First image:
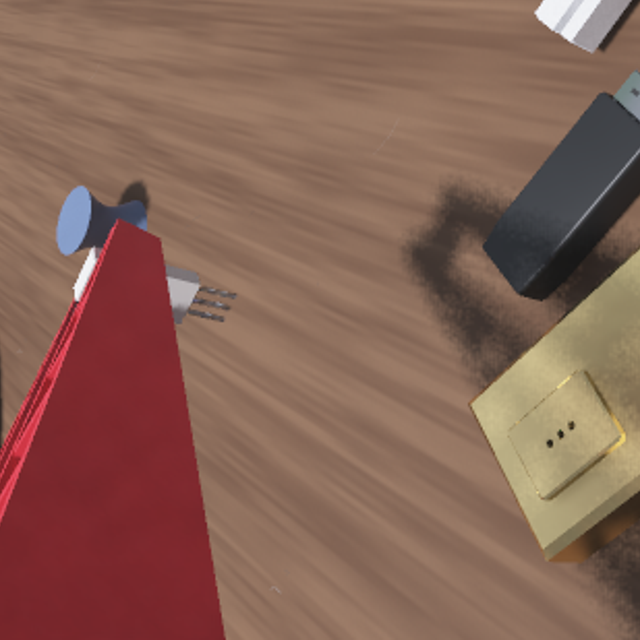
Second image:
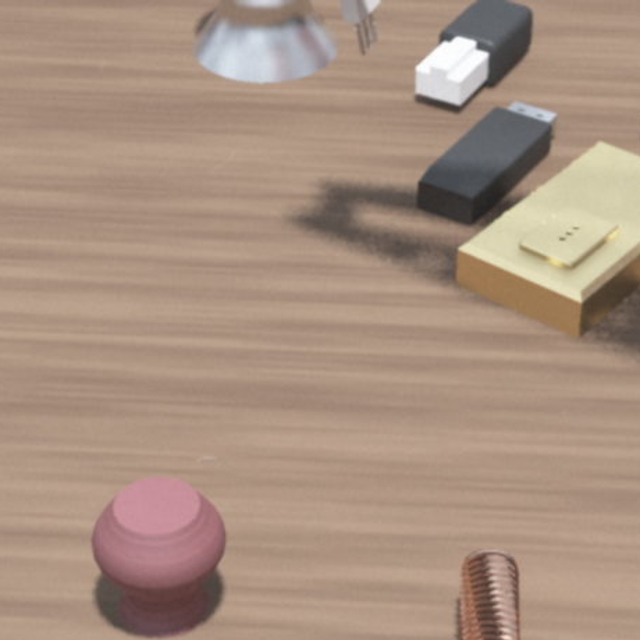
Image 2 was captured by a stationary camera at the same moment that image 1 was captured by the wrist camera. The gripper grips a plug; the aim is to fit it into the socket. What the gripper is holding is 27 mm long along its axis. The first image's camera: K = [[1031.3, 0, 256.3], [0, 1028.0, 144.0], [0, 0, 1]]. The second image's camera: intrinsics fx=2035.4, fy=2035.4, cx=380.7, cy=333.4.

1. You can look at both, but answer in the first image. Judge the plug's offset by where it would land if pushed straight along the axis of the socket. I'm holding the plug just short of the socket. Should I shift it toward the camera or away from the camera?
I should shift it toward the camera.

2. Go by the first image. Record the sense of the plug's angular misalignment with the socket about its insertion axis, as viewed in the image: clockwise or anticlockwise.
anticlockwise

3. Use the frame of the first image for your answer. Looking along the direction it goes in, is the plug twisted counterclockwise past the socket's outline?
Yes.

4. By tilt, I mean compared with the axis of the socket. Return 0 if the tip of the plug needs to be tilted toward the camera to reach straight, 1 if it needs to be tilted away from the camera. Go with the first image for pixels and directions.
1

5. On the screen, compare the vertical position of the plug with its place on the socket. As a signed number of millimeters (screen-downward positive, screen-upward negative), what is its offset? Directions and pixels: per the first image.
-11 mm

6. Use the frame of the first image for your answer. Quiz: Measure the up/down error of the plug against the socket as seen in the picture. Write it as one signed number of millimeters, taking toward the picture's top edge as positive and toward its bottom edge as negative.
+11 mm

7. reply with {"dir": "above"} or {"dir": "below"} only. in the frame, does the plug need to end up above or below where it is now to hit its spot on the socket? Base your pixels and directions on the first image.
{"dir": "below"}

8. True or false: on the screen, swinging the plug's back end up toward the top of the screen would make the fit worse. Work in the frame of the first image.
True
